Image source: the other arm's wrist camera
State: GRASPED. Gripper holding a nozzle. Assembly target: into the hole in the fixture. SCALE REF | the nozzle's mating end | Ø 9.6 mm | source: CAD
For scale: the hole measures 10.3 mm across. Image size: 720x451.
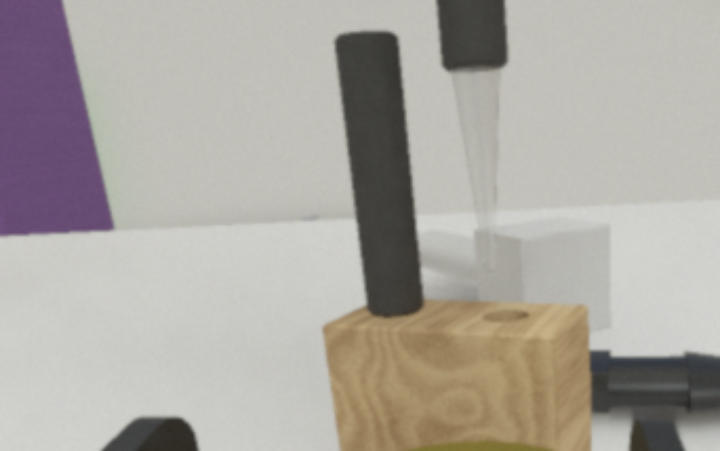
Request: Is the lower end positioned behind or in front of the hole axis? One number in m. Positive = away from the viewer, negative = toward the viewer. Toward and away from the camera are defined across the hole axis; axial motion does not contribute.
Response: -0.001
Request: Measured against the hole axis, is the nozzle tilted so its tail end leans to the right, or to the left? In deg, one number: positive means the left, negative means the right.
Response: 0
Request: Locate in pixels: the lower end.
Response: [490, 270]
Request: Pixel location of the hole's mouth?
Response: [505, 315]
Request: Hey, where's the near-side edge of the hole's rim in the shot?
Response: [506, 322]
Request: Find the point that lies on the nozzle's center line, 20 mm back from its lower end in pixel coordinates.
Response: [482, 171]
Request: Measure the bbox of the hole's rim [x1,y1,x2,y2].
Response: [481, 309, 529, 322]
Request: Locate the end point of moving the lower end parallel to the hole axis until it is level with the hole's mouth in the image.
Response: [493, 318]
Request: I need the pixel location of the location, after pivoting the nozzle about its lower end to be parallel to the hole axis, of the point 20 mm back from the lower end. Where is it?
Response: [483, 171]
